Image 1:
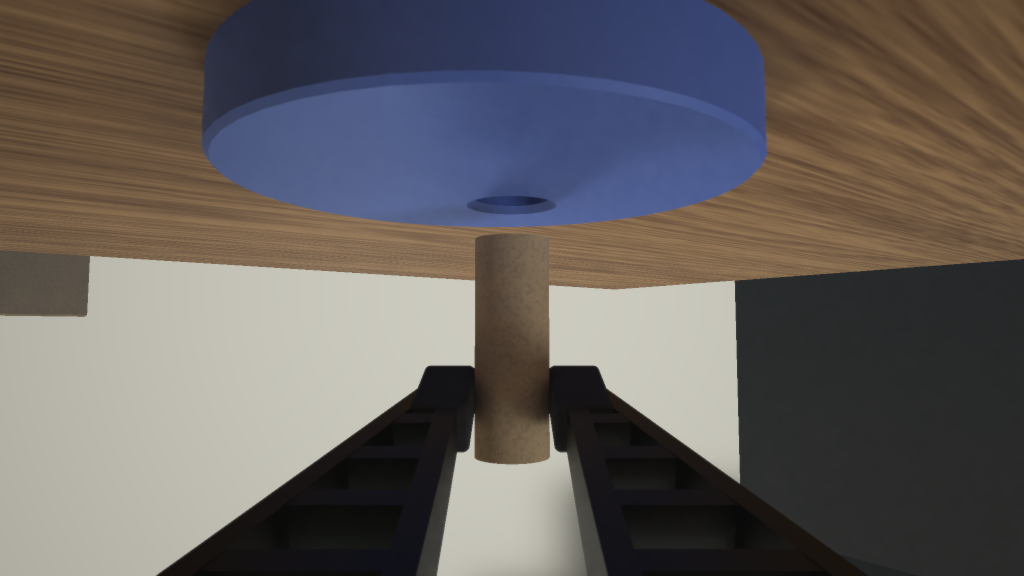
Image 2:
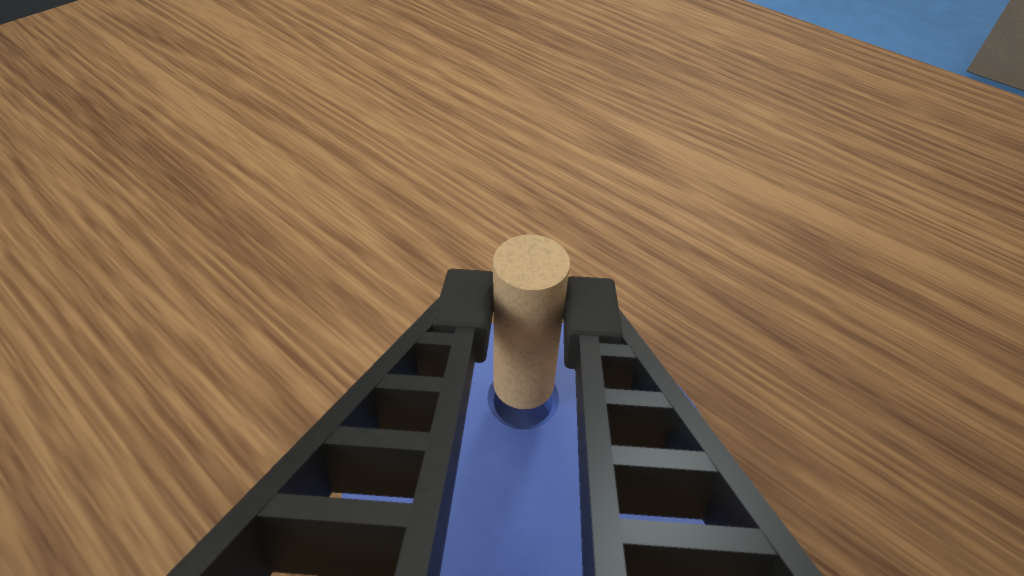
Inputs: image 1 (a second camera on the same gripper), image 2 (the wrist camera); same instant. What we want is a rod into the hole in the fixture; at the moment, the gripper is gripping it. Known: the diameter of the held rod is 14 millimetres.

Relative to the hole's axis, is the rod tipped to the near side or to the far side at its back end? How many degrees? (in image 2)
0.0 degrees
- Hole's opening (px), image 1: x=511, y=205
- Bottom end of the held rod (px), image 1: x=512, y=239
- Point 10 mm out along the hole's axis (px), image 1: x=511, y=257
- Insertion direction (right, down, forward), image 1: [0.00, -1.00, 0.07]
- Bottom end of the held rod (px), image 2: x=523, y=382
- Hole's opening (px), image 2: x=523, y=397
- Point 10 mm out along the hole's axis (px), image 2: x=524, y=374
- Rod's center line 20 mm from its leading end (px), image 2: x=527, y=329
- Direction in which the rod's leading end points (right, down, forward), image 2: [-0.02, 0.66, 0.75]
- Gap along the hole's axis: 6 mm
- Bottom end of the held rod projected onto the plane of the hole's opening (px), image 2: x=522, y=397
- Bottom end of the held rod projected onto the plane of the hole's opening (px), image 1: x=512, y=205
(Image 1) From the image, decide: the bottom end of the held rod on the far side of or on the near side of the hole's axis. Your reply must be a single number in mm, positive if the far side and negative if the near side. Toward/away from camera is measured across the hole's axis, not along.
0
